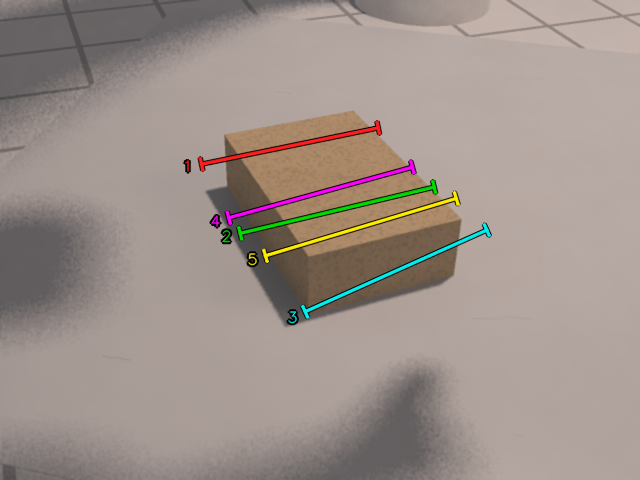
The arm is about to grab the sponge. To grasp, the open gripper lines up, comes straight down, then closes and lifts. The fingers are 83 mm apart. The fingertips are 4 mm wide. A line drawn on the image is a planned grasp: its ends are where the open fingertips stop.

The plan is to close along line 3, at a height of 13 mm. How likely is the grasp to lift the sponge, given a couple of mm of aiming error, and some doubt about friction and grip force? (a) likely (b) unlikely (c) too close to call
b
